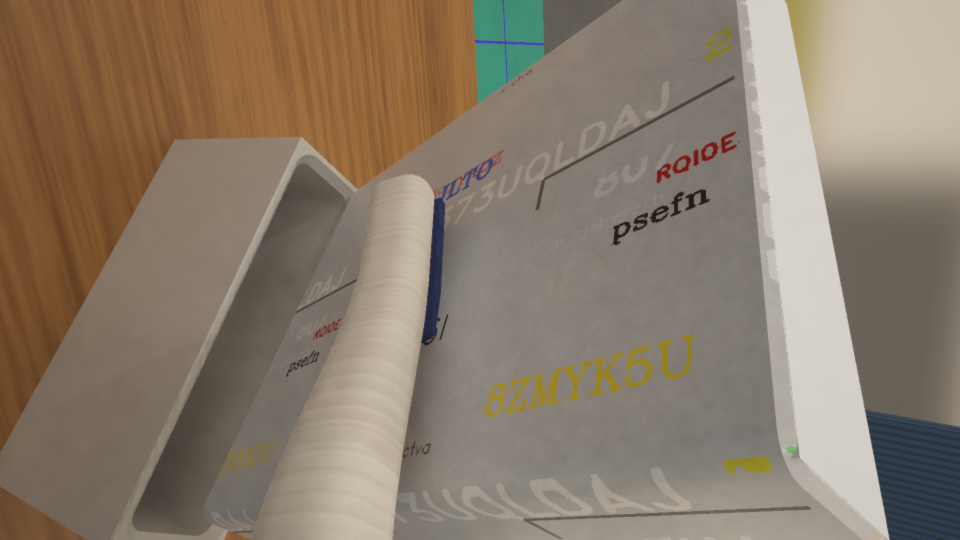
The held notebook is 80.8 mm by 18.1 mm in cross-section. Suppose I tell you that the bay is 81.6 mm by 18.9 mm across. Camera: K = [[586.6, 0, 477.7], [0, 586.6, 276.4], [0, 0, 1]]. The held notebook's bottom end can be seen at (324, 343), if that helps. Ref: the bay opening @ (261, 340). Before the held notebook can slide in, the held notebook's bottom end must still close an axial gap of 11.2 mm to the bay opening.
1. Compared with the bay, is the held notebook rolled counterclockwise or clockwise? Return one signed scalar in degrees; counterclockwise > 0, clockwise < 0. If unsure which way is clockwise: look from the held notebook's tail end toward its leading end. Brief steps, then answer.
Across its leading end, its midline runs from (292, 324) to (354, 361)
Matched to the bay, that would run from (290, 330) to (356, 354)
So it's rolled about 11° clockwise
Answer: -11

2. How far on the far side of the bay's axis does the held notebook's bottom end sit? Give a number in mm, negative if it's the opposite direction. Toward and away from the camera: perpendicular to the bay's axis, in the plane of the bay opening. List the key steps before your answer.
Leading end at (324, 343), bay at (261, 340)
Gap along the axis ≈ 11.2 mm
Pushed straight in, it lands at (288, 335)
Its miss has a component of 24.5 px farther from the camera
Scale that way ≈ 3.48 px/mm
Offset = 24.5 / 3.48 = 7.0 mm
Answer: 7.0

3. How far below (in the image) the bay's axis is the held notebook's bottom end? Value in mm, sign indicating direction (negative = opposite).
-2.4

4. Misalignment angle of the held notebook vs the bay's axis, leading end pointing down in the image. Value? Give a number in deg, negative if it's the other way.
19

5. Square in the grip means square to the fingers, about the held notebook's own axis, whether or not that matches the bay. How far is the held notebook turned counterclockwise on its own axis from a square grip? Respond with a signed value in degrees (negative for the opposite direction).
-3

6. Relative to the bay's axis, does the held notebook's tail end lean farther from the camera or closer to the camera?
closer

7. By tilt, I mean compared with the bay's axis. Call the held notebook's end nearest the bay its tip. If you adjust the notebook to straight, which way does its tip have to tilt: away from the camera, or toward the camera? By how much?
Toward the camera, 19 degrees
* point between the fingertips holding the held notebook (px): (449, 256)
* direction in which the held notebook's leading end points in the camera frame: [-0.69, 0.30, 0.65]
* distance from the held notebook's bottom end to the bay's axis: 7.4 mm
